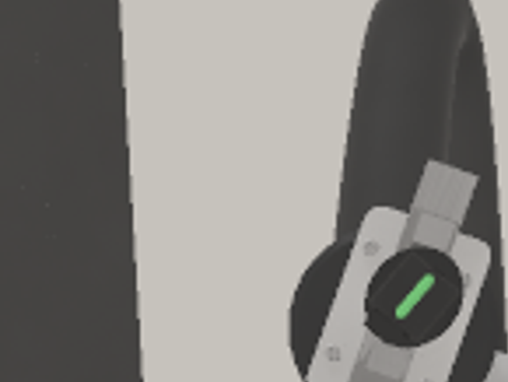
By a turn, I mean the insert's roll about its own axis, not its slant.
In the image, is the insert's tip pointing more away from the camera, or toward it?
toward

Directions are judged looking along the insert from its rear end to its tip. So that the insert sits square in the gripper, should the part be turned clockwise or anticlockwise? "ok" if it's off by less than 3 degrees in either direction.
clockwise
